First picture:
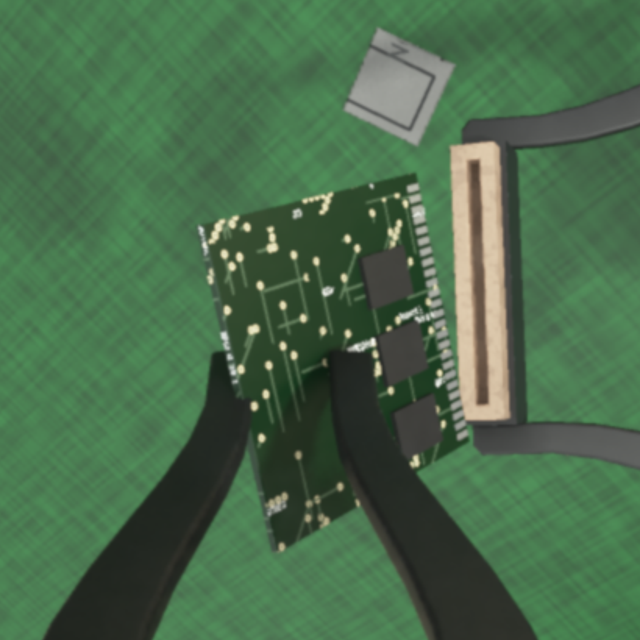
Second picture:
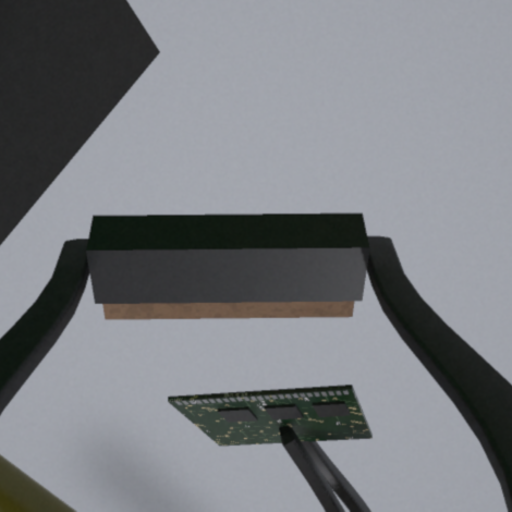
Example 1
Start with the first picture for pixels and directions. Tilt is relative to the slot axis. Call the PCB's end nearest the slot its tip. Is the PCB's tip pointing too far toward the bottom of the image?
No
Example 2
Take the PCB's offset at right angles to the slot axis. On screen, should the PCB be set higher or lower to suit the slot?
higher
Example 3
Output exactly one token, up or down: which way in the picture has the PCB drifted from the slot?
down
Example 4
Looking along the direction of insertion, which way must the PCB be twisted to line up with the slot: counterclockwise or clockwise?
clockwise
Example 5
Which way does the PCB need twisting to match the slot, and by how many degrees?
Clockwise, 4°
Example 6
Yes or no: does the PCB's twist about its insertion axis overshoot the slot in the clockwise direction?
No
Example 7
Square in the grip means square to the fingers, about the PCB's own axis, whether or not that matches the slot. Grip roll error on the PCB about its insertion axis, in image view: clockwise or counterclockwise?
counterclockwise
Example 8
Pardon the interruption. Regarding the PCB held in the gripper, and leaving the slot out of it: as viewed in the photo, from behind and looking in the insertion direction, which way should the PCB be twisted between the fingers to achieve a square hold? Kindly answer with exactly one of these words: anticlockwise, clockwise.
clockwise
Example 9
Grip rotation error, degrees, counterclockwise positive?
+17°
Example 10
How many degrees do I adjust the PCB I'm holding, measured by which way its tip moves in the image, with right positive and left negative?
-21°
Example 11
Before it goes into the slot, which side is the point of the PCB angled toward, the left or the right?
It's angled toward the right.
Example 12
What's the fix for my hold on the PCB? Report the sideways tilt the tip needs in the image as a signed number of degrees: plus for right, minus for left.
-21°
